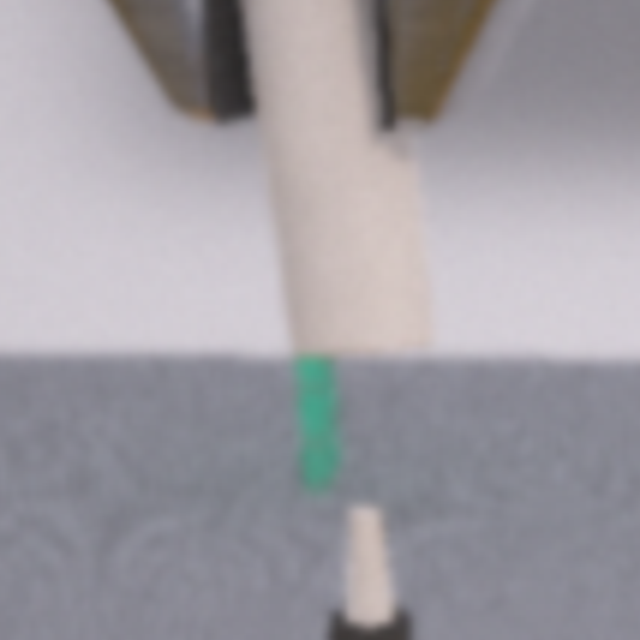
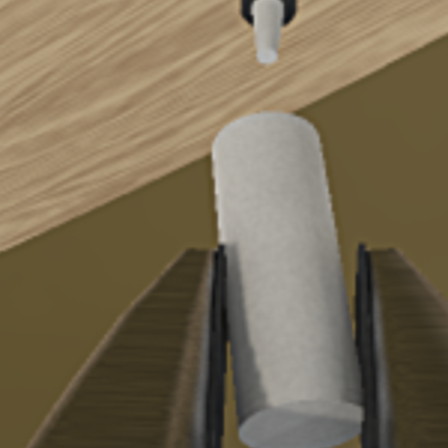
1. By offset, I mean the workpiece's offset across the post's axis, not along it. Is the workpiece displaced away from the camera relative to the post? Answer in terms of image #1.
Yes
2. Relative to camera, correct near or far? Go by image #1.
Near
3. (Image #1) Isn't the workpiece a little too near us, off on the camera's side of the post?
No
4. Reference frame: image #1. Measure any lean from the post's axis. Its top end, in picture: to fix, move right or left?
right
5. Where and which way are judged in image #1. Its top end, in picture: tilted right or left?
left
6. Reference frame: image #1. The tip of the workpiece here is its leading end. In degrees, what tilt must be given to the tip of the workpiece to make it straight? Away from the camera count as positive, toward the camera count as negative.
+7°
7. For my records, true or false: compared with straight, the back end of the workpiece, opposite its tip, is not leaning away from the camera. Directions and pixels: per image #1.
False
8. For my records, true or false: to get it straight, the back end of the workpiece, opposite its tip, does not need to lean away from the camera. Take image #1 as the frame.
True
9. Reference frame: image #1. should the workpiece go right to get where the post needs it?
no
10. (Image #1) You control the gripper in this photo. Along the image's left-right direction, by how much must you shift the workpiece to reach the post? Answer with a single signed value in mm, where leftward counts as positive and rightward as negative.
+0.7 mm
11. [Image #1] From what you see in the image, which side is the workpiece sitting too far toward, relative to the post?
The right
